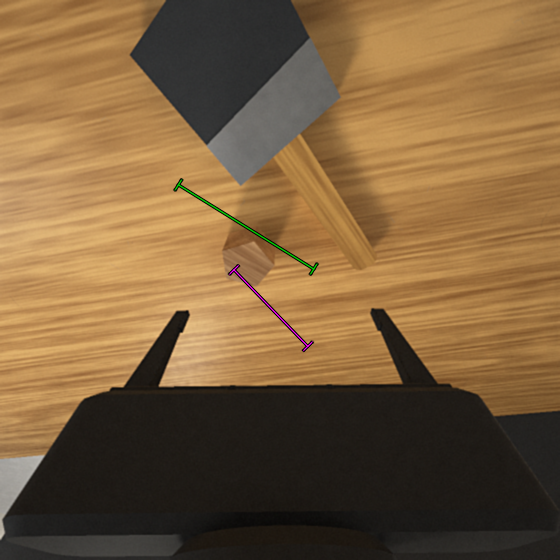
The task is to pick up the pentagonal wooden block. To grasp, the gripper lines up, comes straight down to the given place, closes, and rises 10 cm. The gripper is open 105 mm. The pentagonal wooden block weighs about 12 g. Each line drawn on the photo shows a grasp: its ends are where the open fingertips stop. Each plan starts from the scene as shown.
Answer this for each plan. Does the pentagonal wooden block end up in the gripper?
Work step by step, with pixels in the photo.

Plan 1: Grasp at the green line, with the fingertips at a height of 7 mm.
Open fingertips: [178, 184] and [313, 269]
Way in: clear.
The fingers overlap it by 18 mm from their tips.
They only catch its edge, so the first finger pushes it aside.
Answer: No

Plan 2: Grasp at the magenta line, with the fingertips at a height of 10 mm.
Open fingertips: [233, 269] and [307, 346]
Way in: a finger hits the pentagonal wooden block at [232, 279].
Answer: No
